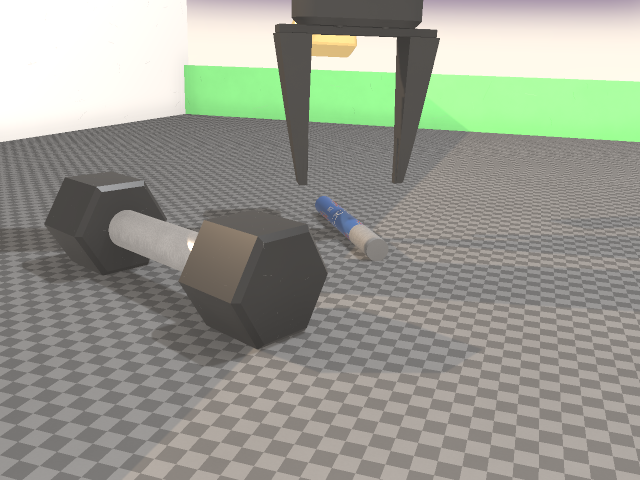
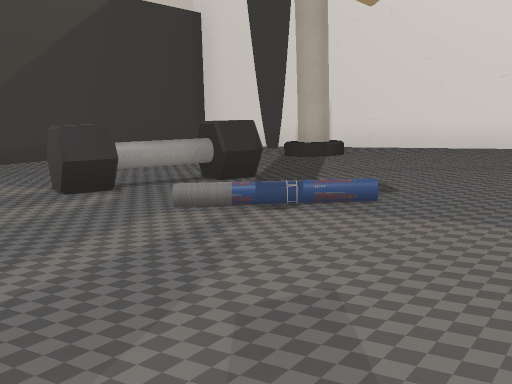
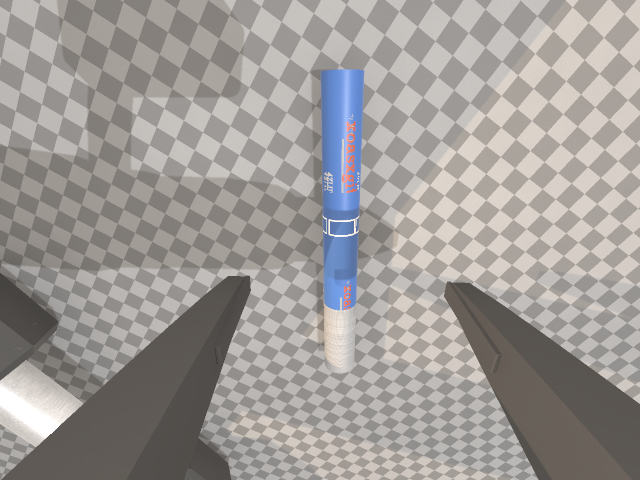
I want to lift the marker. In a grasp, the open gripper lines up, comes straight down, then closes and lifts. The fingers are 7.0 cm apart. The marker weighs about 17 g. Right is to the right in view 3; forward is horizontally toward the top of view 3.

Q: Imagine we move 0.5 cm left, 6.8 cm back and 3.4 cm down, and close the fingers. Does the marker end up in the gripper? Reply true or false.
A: true
